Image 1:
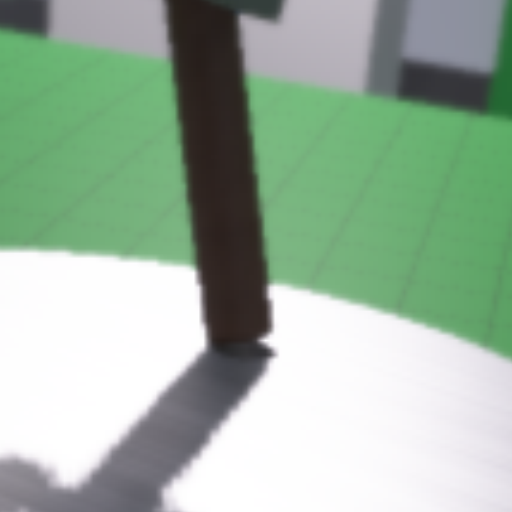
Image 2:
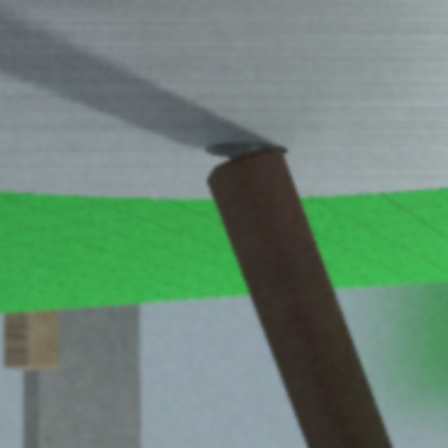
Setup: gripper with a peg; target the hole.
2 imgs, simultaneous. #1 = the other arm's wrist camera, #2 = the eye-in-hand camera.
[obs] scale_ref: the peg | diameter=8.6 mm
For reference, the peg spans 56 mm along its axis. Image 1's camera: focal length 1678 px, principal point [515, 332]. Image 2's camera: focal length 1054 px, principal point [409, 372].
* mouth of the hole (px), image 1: [242, 348]
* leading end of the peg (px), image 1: [240, 340]
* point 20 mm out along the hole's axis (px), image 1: [268, 187]
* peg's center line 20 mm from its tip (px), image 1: [220, 173]
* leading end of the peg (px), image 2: [242, 160]
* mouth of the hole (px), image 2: [246, 150]
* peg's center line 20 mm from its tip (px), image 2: [309, 339]
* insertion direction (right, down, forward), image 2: [-0.02, -1.00, -0.01]
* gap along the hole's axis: 1 mm
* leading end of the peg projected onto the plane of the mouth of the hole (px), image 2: [242, 148]
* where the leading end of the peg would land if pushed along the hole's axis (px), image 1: [238, 350]
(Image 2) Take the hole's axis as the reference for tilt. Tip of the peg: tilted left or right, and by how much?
Left by 20°
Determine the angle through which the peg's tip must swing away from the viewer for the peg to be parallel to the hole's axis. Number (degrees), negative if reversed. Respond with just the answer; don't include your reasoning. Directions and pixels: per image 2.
0
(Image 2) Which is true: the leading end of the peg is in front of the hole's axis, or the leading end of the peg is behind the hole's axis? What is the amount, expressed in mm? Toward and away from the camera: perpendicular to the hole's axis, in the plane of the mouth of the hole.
1 mm in front
